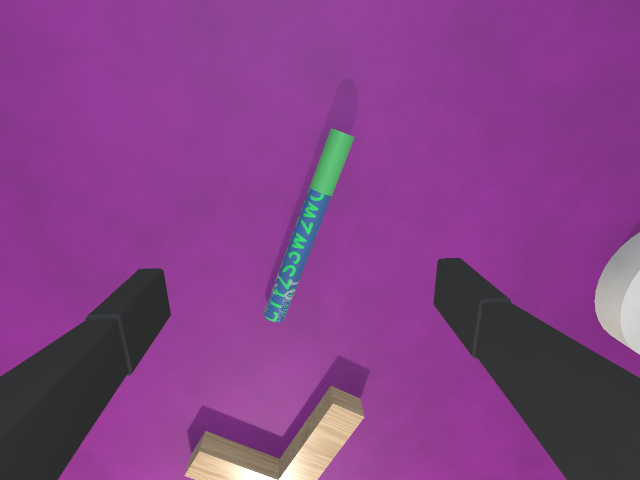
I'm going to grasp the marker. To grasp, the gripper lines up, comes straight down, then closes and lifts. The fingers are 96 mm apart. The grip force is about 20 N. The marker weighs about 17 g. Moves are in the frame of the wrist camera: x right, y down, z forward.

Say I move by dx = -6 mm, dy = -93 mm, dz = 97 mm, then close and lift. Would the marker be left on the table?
Yes
